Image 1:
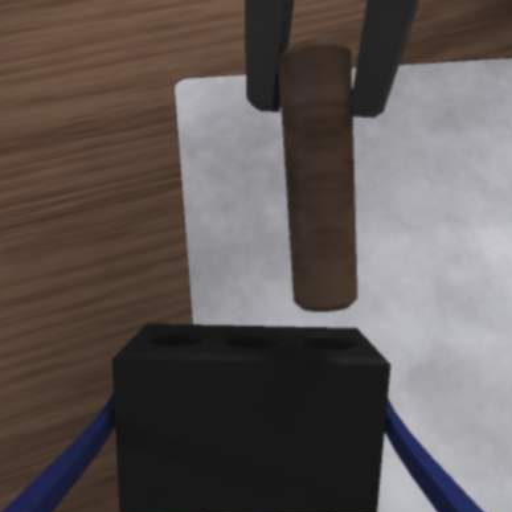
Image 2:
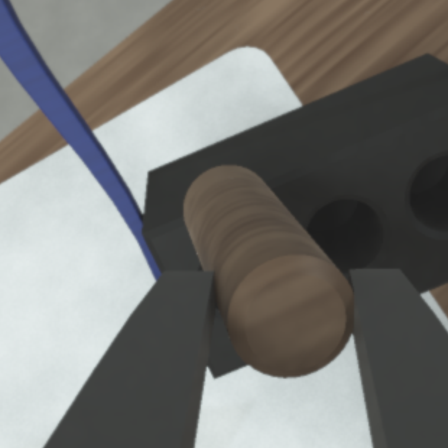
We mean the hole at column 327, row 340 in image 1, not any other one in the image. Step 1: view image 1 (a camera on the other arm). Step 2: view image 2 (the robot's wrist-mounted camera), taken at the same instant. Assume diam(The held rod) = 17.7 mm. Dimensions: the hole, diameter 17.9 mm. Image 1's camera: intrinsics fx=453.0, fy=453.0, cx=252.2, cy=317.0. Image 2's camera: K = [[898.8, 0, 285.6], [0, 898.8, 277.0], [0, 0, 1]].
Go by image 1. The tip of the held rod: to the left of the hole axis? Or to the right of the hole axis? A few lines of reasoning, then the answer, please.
Tip at (325, 306), hole at (327, 340)
Gap along the axis ≈ 16.1 mm
Pushed straight in, it lands at (322, 361)
Its miss has a component of 3.5 px to the left
Scale that way ≈ 3.28 px/mm
Offset = 3.5 / 3.28 = 1.1 mm
So: Left
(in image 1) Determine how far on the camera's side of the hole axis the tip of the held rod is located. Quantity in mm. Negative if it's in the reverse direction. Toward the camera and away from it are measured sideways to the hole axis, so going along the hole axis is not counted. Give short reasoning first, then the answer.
Image 1: tip at (325, 306), hole at (327, 340)
Image 2: tip at (226, 207), hole at (242, 282)
Let g be the gap along the axis, d the offset away from image 1's camera, and s the offset to the right in image 1
s ≈ -1.1 mm
In image 1 it looks 9.5 mm out along the axis: 0.96 g + 0.26 d = 9.5
In image 2 it looks -15.2 mm out along the axis: 0.38 g + 0.92 d + 0.05 s = -15.2
Solving: g = 16.2 mm, d = -23.1 mm
So: 23.1
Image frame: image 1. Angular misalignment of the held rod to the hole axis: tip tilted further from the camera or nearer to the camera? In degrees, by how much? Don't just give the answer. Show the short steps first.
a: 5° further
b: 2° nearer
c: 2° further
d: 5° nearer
If it were straight, the held rod would be seen about 79° from end-on
It's seen about 77° from end-on
Its tail end leans 79 - 77 = 2° nearer to the camera, so its tip points further from the camera
So: c
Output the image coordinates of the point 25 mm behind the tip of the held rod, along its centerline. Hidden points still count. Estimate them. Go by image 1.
(321, 213)
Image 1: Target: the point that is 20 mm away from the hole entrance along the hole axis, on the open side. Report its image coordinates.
(330, 281)
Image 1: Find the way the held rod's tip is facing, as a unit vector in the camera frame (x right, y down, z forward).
[0.08, 0.97, 0.24]
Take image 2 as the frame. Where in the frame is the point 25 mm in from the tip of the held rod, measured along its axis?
(247, 241)
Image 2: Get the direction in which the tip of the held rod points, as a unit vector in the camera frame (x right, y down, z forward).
[-0.20, -0.31, 0.93]
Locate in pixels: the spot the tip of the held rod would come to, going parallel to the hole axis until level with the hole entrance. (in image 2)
(222, 184)
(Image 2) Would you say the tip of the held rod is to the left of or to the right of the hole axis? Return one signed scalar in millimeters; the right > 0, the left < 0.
-0.3
